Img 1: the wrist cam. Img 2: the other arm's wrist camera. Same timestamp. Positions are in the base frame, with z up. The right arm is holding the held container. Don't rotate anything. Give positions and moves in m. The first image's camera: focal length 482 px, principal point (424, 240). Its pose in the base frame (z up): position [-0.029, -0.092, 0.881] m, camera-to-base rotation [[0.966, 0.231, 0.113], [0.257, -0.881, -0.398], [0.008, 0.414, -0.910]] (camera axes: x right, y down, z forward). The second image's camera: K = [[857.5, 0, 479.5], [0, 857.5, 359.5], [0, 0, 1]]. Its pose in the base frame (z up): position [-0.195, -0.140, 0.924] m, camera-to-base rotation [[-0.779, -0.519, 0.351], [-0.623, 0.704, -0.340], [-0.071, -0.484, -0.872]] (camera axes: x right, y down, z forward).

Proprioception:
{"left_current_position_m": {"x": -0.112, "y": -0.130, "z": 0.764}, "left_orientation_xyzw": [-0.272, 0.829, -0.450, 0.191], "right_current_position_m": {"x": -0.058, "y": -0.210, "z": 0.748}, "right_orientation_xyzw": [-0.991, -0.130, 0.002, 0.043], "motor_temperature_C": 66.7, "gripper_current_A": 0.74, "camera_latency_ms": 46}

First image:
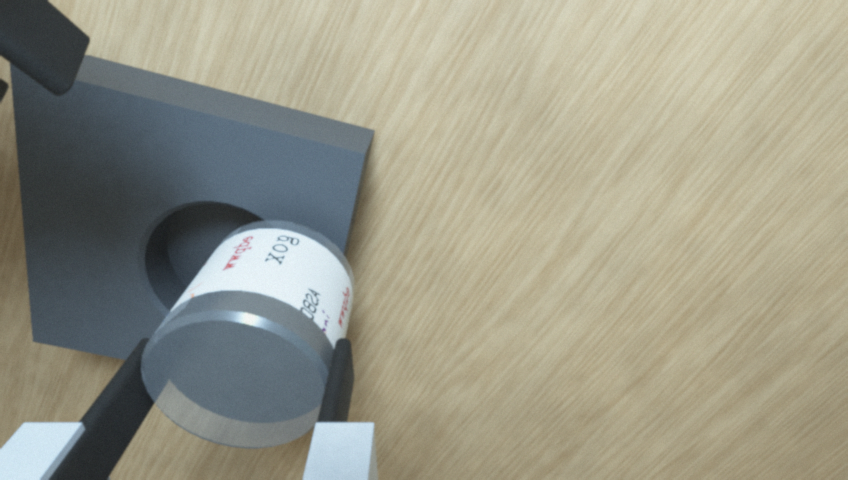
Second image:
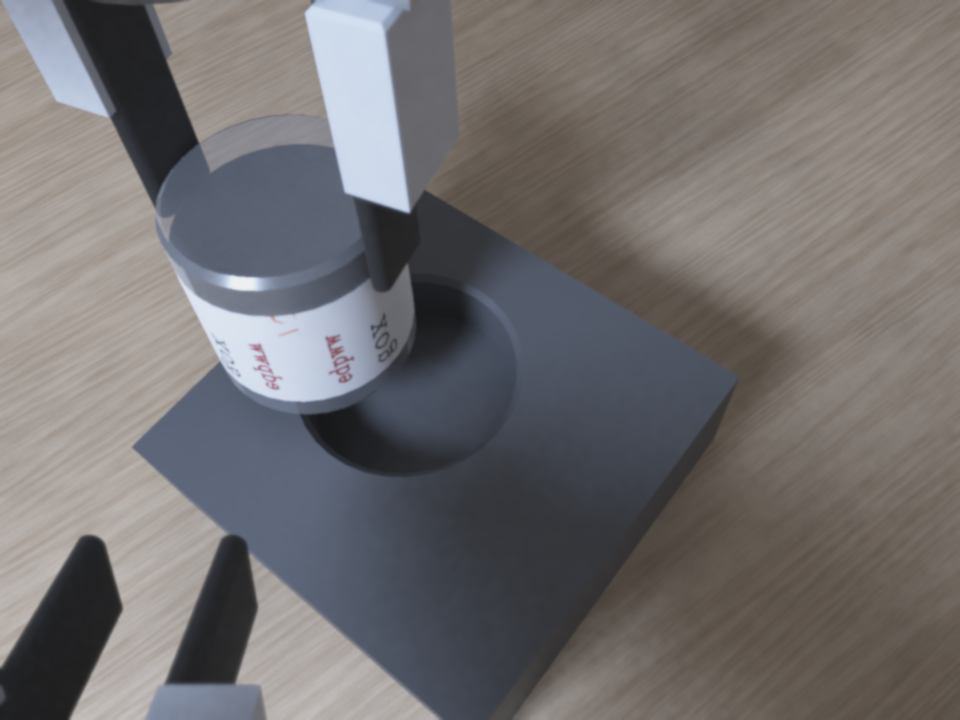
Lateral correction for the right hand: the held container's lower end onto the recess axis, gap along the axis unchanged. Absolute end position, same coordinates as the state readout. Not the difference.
{"x": -0.086, "y": -0.218, "z": 0.748}
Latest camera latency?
46 ms
